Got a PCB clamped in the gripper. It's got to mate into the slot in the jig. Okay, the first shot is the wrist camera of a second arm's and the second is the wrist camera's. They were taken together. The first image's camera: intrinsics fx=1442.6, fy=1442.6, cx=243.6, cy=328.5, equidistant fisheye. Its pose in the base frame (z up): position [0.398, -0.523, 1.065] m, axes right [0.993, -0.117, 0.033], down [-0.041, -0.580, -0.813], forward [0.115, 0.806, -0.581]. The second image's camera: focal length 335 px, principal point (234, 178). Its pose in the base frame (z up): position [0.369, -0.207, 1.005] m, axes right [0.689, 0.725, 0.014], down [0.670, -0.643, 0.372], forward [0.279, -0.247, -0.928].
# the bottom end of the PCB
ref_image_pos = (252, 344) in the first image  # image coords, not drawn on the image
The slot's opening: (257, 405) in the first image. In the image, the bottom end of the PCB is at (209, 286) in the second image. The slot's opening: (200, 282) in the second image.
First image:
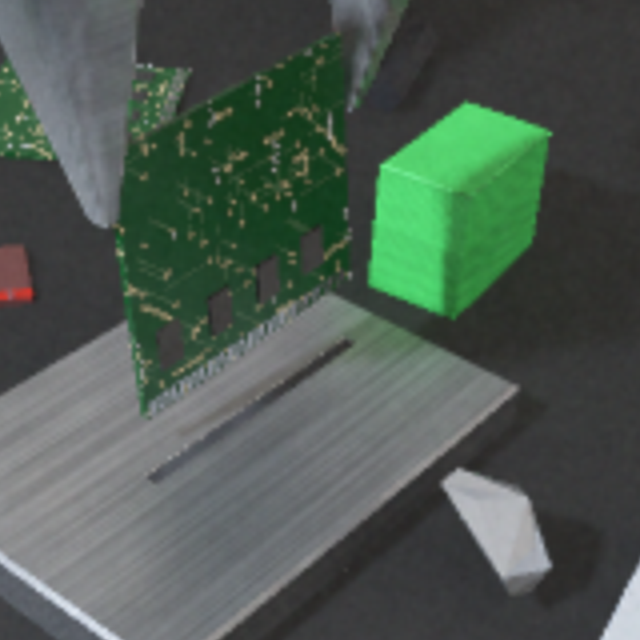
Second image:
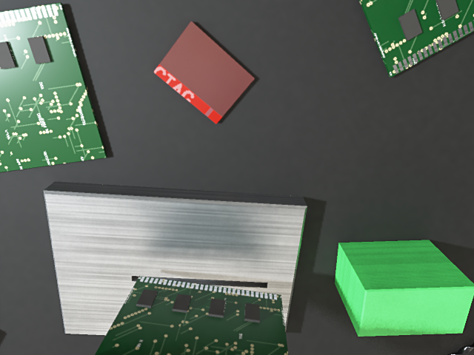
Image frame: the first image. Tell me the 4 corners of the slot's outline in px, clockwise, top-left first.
(145, 476), (344, 337), (355, 343), (156, 483)
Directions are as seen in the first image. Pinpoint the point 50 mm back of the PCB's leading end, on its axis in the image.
(234, 135)
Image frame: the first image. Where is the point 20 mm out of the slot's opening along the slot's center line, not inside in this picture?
(260, 328)
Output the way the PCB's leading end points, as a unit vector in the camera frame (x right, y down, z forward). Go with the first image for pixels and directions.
[0.07, 0.80, 0.59]
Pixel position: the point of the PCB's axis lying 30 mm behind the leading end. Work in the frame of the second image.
(199, 338)
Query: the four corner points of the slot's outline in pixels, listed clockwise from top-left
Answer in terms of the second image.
(131, 276), (267, 282), (266, 288), (131, 281)
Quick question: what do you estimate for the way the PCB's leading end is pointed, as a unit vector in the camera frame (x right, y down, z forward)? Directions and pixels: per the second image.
[0.06, -0.30, 0.95]
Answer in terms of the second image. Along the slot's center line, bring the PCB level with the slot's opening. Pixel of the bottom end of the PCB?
(211, 272)
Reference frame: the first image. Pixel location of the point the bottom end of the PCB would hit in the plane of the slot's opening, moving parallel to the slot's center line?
(250, 383)
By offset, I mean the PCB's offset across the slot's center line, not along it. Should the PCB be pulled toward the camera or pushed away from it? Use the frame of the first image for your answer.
pulled
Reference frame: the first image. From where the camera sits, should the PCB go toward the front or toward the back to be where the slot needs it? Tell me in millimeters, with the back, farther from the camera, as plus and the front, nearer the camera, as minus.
-7.7 mm
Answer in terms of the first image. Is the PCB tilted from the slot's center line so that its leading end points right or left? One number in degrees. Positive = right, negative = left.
6
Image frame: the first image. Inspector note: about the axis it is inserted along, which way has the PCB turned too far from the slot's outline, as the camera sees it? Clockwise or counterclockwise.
clockwise
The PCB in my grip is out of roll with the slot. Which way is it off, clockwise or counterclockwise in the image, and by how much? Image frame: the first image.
Clockwise, by 2°.
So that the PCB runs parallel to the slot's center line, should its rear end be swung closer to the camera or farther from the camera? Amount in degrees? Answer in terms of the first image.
Farther, 1°
